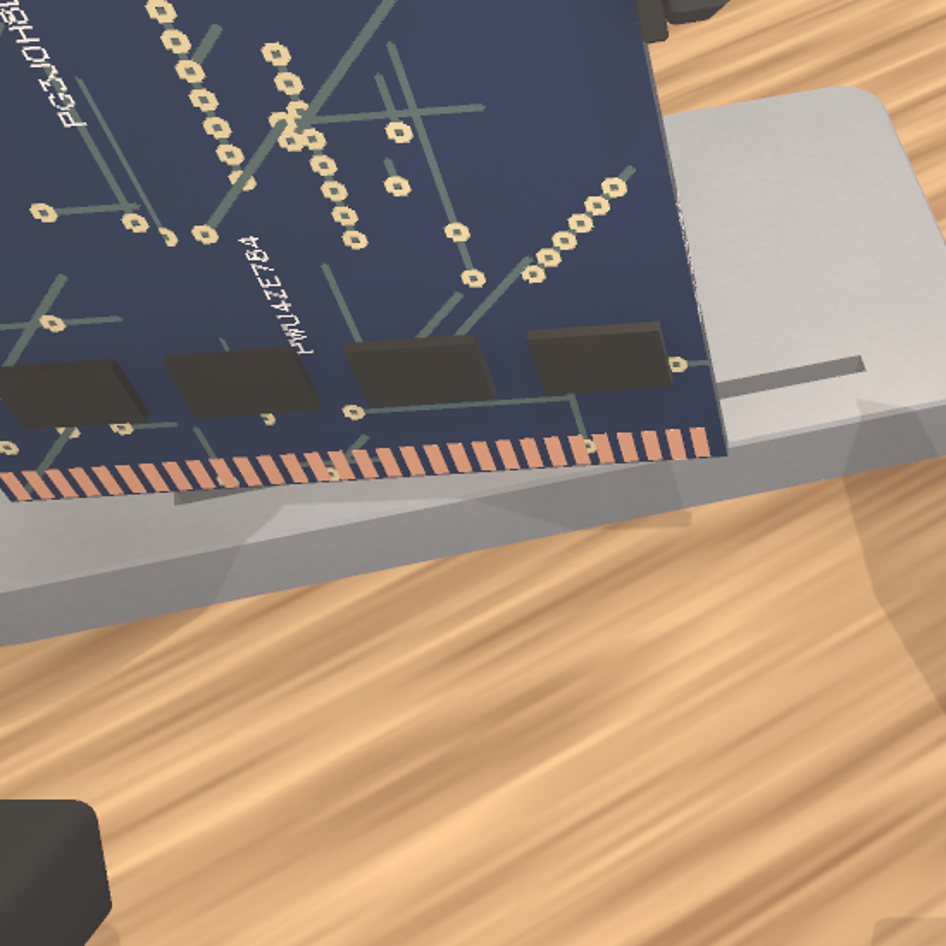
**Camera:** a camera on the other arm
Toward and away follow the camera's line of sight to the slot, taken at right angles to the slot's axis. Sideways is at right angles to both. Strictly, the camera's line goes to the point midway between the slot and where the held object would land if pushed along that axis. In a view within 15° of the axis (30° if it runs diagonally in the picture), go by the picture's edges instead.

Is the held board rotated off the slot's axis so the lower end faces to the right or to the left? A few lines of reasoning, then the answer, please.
Lower end at (367, 473)
30 mm back along its center line: (230, 197)
If it were straight, that would be at (255, 189)
The difference has a component of 26.4 px to the left
At about 15.02 px/mm, that's 26.4 / 15.02 = 1.8 mm
Its top leans asin(1.8 / 30) = 3° that way, so its lower end points to the right
=> Right
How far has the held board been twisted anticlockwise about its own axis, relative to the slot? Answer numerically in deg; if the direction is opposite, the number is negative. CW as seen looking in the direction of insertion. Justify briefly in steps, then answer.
Across its lower end, its midline runs from (26, 495) to (716, 451)
Matched to the slot, that would run from (11, 558) to (709, 392)
So it's rolled about 13° clockwise
=> -13
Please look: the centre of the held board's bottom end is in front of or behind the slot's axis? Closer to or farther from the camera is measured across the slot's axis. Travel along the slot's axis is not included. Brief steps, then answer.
Lower end at (367, 473), slot at (528, 428)
Gap along the axis ≈ 3.8 mm
Pushed straight in, it lands at (378, 503)
Its miss has a component of 29.0 px toward the viewer
Scale that way ≈ 8.23 px/mm
Offset = 29.0 / 8.23 = 3.5 mm
=> In front
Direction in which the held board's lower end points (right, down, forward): [0.08, 0.62, 0.78]
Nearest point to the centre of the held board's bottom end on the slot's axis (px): (520, 398)
